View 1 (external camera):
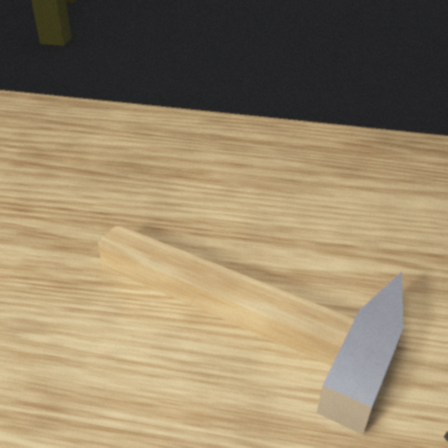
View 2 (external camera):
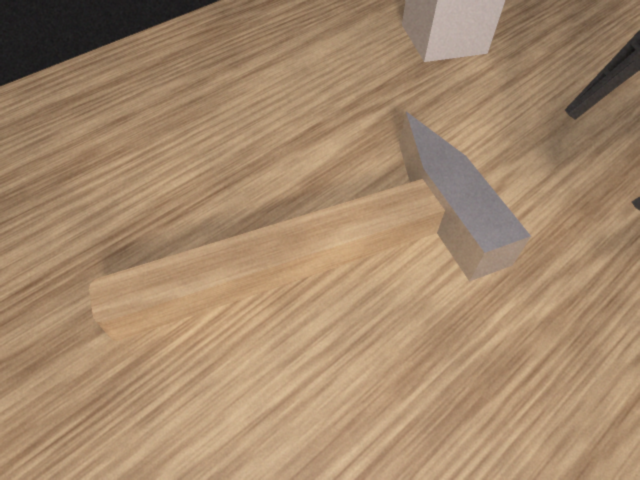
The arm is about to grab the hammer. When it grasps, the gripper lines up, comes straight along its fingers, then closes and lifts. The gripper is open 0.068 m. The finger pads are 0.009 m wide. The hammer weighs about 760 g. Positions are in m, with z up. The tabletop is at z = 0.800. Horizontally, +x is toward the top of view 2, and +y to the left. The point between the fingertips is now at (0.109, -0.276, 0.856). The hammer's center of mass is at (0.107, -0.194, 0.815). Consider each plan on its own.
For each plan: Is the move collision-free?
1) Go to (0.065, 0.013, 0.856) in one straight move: Yes
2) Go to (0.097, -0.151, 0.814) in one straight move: No
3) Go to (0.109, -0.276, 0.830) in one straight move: Yes
